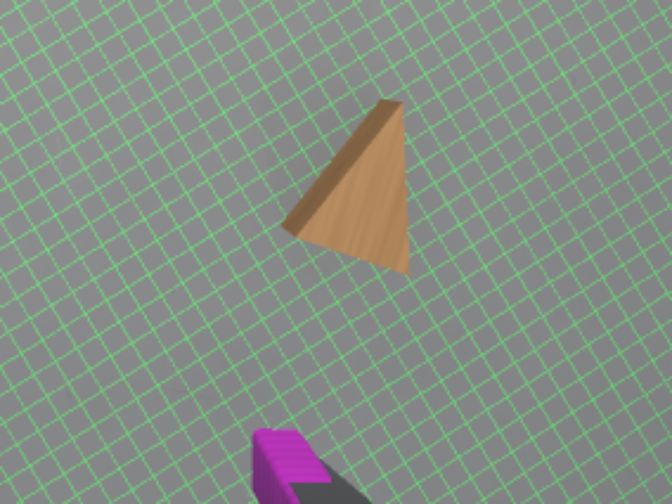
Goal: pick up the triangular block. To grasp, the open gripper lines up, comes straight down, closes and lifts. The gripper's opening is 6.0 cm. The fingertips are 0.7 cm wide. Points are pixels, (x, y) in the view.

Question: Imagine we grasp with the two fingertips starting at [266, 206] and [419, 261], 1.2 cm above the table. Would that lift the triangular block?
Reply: Yes.
